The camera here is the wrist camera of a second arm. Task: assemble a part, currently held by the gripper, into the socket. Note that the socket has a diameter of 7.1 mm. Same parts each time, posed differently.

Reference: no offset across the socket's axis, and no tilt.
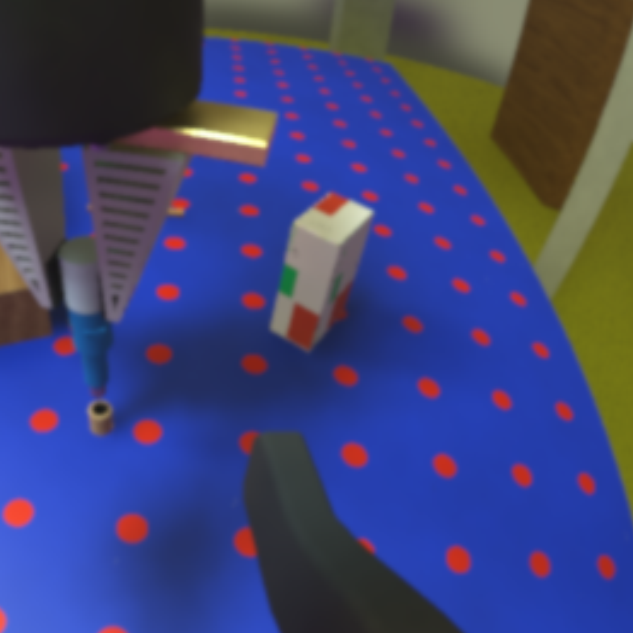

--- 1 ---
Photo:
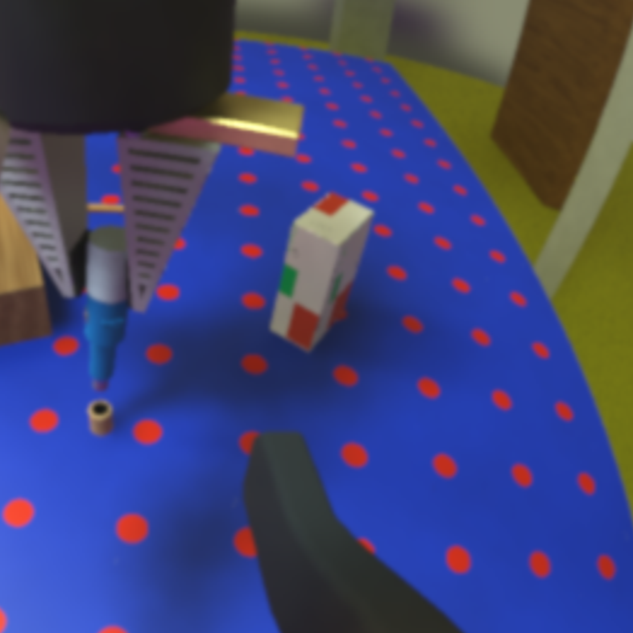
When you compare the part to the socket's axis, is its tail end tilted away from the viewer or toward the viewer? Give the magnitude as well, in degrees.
away, 1.2°
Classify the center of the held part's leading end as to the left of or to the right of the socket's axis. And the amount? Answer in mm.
right, 1 mm
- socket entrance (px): (100, 408)

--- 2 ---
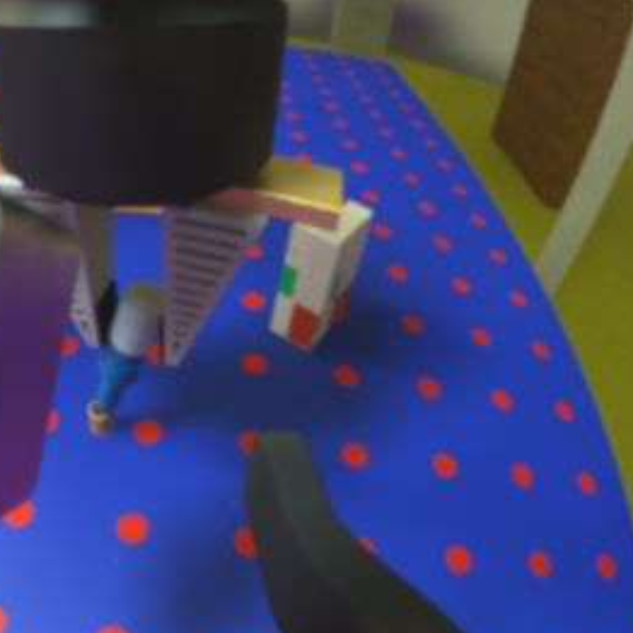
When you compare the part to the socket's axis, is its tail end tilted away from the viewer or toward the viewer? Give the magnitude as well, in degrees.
toward, 9.3°
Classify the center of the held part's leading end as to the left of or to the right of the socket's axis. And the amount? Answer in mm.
right, 2 mm
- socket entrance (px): (100, 408)

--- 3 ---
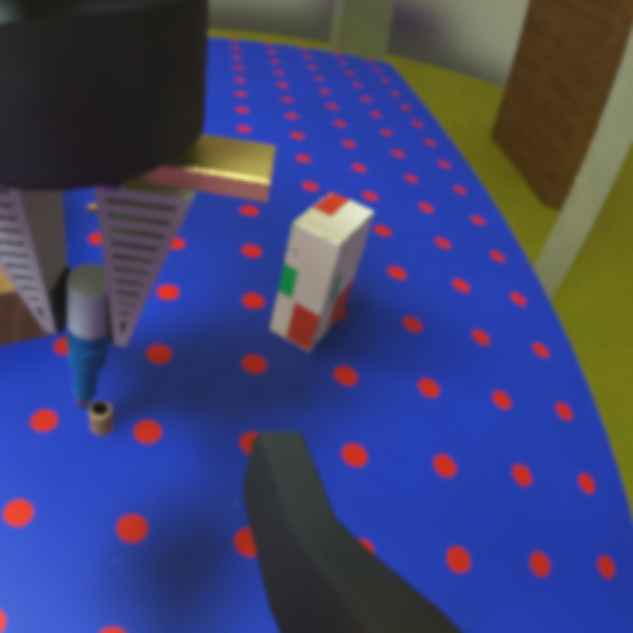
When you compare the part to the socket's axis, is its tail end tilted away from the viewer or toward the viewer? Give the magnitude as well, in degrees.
toward, 4.7°
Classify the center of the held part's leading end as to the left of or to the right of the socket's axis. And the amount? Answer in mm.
left, 6 mm
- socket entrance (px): (100, 408)

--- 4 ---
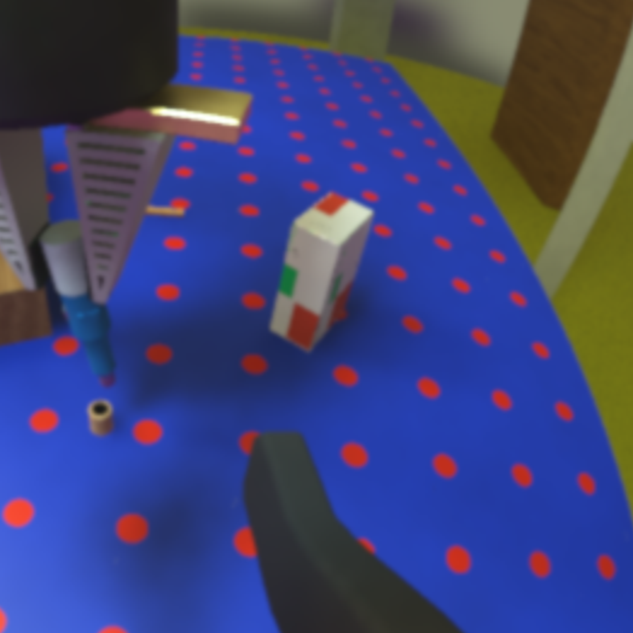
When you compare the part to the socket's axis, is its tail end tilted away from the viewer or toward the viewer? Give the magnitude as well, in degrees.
away, 4.8°
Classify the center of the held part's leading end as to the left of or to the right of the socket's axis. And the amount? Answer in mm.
right, 4 mm
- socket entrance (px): (100, 408)
